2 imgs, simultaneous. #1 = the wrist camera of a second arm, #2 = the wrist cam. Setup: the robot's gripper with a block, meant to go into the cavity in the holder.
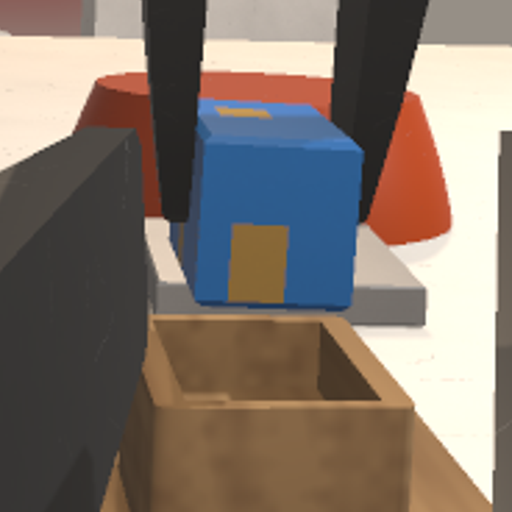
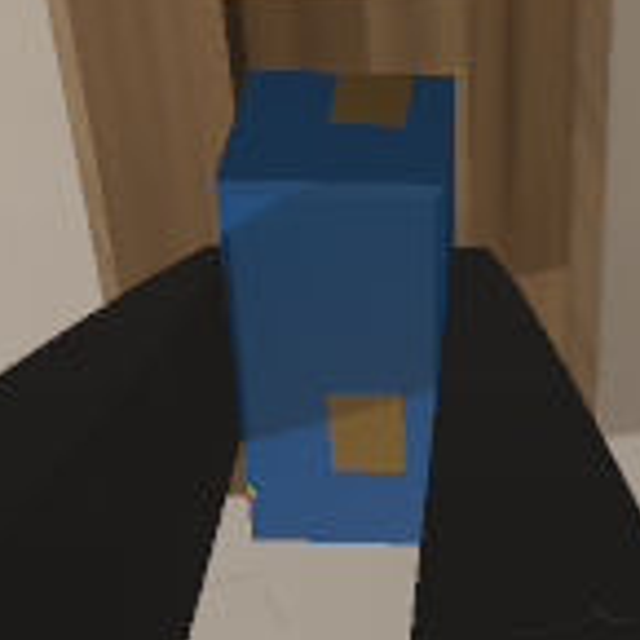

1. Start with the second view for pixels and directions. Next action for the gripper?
It's lined up and straight, so slide it straight in.

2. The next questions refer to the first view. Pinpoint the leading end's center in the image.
(254, 277)

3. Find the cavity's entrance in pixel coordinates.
(259, 357)

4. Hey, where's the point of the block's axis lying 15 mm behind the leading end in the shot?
(262, 160)

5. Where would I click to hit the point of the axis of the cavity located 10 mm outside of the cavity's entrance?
(262, 279)

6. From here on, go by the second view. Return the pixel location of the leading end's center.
(361, 251)

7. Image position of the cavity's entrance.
(357, 195)

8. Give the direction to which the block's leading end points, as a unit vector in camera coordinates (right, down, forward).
[0.03, -0.58, 0.82]

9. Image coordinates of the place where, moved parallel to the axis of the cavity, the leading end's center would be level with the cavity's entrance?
(368, 195)

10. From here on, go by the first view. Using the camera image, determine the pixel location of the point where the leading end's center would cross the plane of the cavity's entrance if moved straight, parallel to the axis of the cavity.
(250, 357)

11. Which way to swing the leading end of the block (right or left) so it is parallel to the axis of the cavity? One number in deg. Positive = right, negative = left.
1
